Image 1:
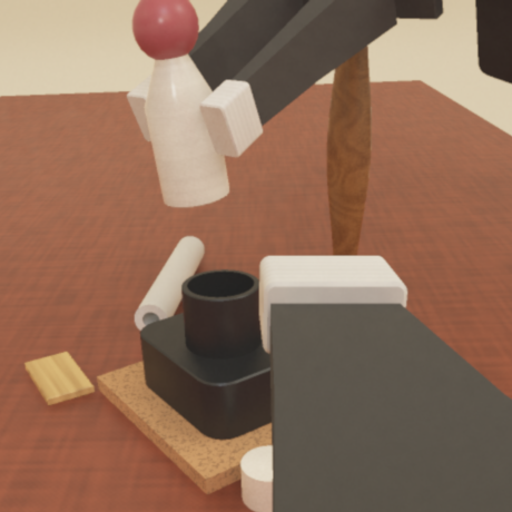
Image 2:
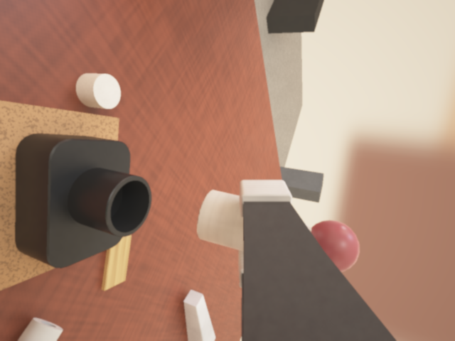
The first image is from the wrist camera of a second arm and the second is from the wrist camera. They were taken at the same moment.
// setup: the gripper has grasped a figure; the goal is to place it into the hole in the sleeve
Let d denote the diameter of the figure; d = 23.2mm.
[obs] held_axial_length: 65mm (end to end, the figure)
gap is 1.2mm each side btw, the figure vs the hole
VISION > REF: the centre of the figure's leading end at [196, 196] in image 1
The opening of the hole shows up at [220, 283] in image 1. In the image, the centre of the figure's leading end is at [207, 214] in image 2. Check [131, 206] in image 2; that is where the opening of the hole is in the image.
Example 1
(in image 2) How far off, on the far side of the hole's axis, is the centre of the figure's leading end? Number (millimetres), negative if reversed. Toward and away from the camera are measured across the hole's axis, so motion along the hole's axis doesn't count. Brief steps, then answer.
Image 2: leading end at [207, 214], hole at [131, 206]
Image 1: leading end at [196, 196], hole at [220, 283]
Let g be the gap along the axis, d the offset away from image 2's camera, and s the offset downward in image 2
s ≈ -5.3 mm
In image 2 it looks 32.7 mm out along the axis: 0.77 g + 0.64 d + 0.02 s = 32.7
In image 1 it looks -6.8 mm across the axis (right is positive): -0.98 d - 0.21 s = -6.8
Solving: g = 35.9 mm, d = 8.1 mm
=> 8.1
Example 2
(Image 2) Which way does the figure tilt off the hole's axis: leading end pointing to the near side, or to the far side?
near side
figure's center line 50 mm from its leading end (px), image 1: [168, 43]
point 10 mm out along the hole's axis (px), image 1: [219, 259]
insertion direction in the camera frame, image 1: [0.04, 0.89, 0.45]
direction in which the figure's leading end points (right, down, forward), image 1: [0.15, 0.87, 0.48]
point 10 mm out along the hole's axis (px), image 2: [148, 210]
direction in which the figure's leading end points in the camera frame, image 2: [-0.95, -0.20, 0.26]
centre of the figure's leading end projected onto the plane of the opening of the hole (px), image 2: [145, 198]
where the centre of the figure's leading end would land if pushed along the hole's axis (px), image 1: [202, 291]
